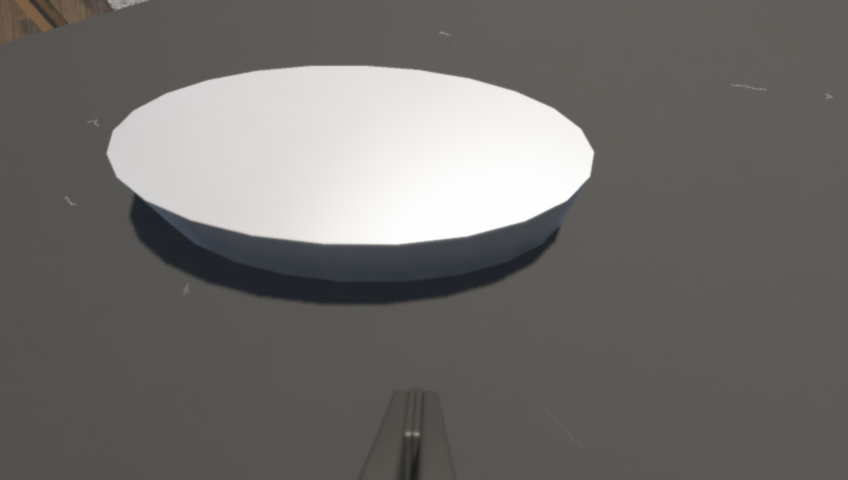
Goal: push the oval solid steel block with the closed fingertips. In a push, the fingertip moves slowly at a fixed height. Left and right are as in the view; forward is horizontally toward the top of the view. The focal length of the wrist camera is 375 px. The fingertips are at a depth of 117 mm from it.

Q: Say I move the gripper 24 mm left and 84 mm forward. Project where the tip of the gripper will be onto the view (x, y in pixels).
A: (360, 189)

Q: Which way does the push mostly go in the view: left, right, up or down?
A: up

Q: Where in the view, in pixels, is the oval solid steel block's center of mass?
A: (353, 168)

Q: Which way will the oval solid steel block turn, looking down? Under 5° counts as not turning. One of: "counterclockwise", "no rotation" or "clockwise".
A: no rotation
